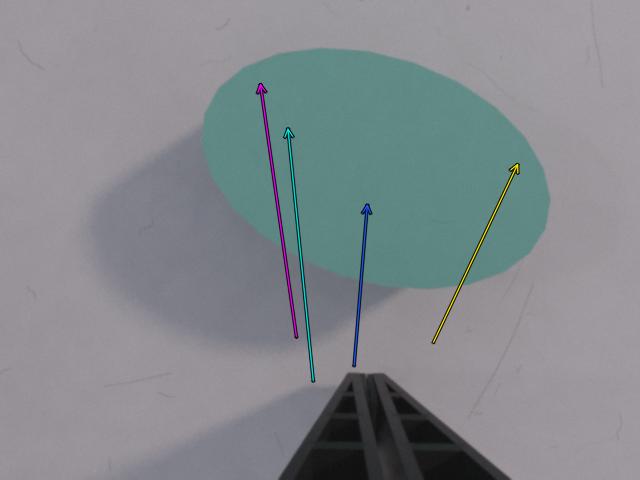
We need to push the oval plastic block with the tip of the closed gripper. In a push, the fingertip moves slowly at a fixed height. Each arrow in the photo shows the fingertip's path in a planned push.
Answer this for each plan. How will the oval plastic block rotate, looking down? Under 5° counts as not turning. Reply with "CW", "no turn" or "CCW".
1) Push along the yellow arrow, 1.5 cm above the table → CCW
